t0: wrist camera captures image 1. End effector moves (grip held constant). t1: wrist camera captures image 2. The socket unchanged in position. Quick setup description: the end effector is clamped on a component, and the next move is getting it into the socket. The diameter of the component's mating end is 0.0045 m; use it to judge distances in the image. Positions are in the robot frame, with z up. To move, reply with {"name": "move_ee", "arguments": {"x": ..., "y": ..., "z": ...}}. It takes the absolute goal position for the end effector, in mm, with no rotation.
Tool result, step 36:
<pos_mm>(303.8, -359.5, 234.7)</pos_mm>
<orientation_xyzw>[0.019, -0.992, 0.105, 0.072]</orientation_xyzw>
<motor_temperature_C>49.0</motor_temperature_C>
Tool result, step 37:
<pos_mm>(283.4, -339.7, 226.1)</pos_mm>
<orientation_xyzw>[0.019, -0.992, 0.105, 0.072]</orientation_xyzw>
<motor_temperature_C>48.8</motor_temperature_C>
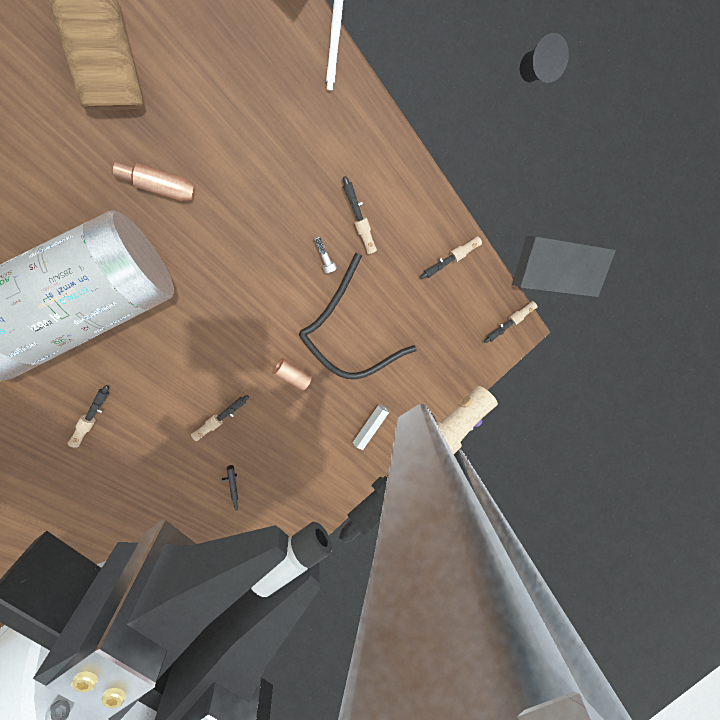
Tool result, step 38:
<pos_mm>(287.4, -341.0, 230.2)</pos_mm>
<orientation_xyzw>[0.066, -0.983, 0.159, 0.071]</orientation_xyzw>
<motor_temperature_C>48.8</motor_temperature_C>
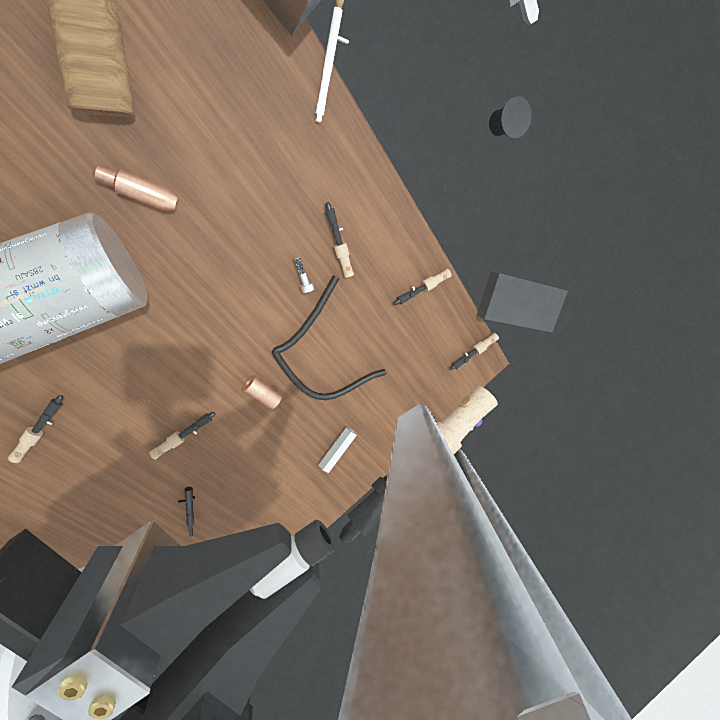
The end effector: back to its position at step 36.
{"name": "move_ee", "arguments": {"x": 303.8, "y": -359.5, "z": 234.7}}
